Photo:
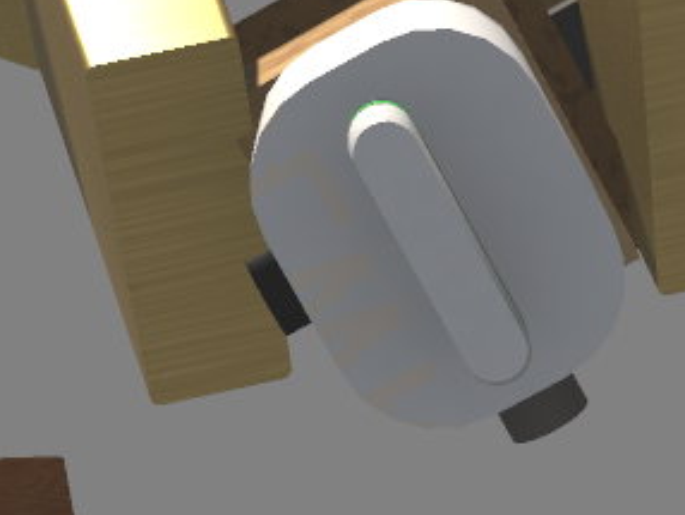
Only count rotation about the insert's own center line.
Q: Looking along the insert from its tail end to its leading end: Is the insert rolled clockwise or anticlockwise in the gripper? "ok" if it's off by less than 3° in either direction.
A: Clockwise
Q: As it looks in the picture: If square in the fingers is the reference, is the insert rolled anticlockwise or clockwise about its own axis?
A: Anticlockwise
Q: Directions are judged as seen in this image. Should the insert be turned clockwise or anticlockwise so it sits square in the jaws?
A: Clockwise
